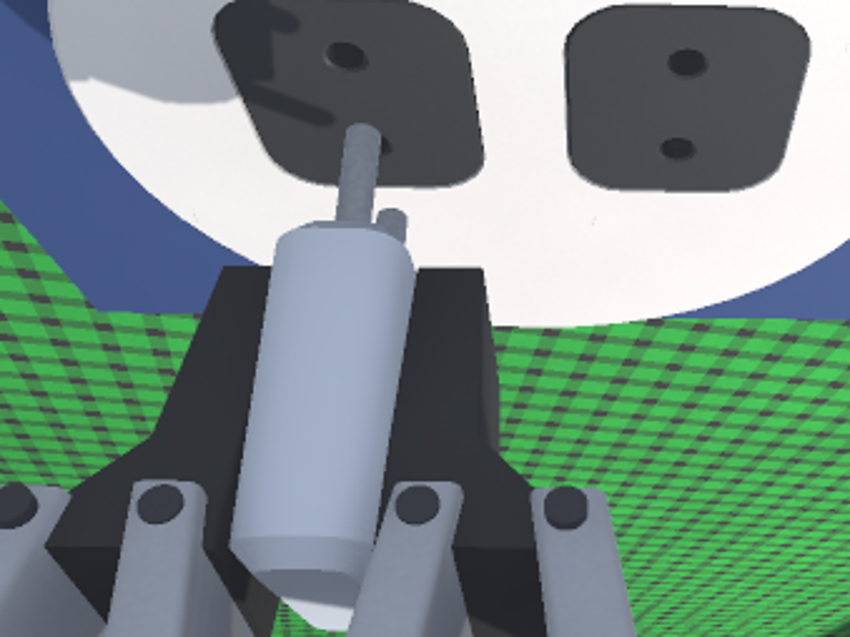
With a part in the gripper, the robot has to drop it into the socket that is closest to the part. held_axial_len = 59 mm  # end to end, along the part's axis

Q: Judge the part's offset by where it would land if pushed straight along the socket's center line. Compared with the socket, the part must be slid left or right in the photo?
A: Left
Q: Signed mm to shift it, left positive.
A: 3.7 mm
